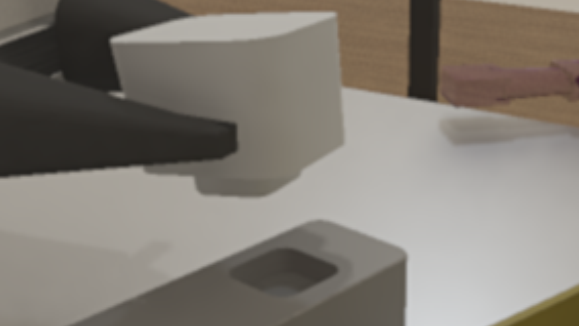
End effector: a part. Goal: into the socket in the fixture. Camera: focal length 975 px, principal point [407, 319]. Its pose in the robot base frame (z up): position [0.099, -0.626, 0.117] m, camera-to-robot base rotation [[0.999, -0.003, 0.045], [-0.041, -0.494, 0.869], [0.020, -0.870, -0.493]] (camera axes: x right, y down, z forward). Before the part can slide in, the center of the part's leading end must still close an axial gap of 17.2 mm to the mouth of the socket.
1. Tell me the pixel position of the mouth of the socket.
[284, 271]
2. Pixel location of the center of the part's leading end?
[250, 184]
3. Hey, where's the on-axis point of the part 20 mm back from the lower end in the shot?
[234, 83]
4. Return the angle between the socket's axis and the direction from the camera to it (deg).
63
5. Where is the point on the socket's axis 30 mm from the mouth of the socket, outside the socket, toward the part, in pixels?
[277, 129]
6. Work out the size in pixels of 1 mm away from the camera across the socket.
2.2
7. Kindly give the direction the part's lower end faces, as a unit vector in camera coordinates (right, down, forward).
[0.08, 0.91, 0.42]
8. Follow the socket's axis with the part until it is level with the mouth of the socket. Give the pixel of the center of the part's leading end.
[255, 261]
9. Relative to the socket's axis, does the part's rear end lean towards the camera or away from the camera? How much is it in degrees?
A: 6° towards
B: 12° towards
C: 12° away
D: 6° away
D
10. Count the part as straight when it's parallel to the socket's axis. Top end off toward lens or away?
away
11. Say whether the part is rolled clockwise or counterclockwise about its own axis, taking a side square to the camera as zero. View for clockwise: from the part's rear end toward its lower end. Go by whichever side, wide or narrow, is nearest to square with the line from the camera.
clockwise
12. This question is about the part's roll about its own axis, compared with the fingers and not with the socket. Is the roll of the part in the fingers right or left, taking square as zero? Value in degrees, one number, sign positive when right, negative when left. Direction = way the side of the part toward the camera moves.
-5
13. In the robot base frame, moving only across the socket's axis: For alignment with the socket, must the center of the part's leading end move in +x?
yes
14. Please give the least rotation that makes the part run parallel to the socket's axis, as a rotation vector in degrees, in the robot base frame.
[5, 6, 0]
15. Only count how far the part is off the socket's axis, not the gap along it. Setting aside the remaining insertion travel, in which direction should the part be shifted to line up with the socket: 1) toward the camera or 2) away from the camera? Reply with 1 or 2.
1
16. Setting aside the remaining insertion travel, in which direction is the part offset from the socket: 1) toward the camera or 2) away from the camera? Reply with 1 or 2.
2
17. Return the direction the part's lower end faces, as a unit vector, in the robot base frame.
[0.10, -0.09, -0.99]
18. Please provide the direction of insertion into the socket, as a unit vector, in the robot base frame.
[0.00, 0.00, -1.00]
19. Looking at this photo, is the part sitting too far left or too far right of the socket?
It's sitting too far left.
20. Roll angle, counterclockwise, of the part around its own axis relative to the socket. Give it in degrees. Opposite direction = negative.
16
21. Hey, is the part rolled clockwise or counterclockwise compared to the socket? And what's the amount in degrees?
16° counterclockwise
